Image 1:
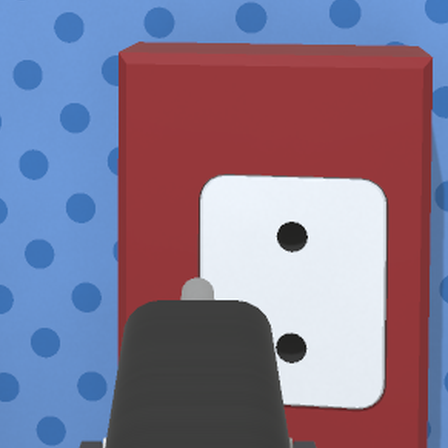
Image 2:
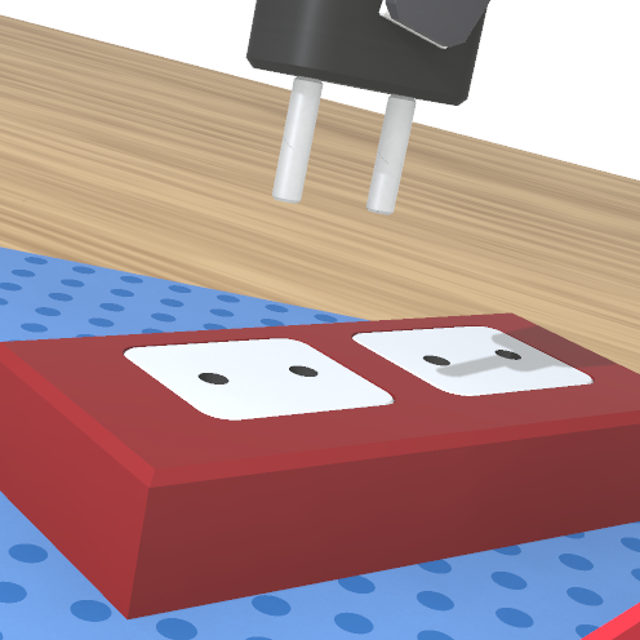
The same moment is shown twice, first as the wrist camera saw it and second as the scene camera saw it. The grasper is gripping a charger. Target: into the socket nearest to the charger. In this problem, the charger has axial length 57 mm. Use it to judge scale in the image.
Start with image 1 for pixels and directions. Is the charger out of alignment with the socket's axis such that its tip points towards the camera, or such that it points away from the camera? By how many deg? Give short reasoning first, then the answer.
If it were straight, the charger would be seen about 24° from end-on
It's seen about 28° from end-on
Its tail end leans 28 - 24 = 4° away from the camera, so its tip points towards the camera
Answer: Towards, 4°
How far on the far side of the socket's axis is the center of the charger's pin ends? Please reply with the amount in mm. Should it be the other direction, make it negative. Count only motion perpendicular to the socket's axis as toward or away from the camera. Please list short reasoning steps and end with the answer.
Image 1: tip at (197, 357), socket at (291, 292)
Image 2: tip at (333, 207), socket at (259, 374)
Let g be the gap along the axis, d the offset away from image 1's camera, and s the offset to the right in image 1
s ≈ -12.5 mm
In image 1 it looks 9.4 mm out along the axis: 0.33 g + 0.94 d + 0.1 s = 9.4
In image 2 it looks 27.4 mm out along the axis: 0.94 g + 0.17 d + 0.29 s = 27.4
Solving: g = 33.1 mm, d = -0.3 mm
Answer: -0.3
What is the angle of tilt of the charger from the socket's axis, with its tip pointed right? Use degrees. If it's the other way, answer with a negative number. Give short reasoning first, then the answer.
Tip at (197, 357)
10 mm back along its center line: (197, 397)
If it were straight, that would be at (189, 390)
The difference has a component of 9.6 px right
At about 7.95 px/mm, that's 9.6 / 7.95 = 1.2 mm
Its tail end leans asin(1.2 / 10) = 7° that way, so its tip points left
Answer: -7
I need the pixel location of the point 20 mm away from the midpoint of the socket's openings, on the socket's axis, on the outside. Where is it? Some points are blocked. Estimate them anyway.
(289, 338)
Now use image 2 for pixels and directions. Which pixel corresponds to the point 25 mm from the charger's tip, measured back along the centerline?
(366, 41)
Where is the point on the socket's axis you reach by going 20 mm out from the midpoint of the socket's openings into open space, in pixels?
(281, 262)
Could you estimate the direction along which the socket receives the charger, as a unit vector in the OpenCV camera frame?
[-0.16, 0.92, 0.35]
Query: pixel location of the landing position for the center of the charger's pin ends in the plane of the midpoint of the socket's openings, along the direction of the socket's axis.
(293, 404)
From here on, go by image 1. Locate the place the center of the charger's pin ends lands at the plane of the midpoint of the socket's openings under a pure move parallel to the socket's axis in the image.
(219, 278)
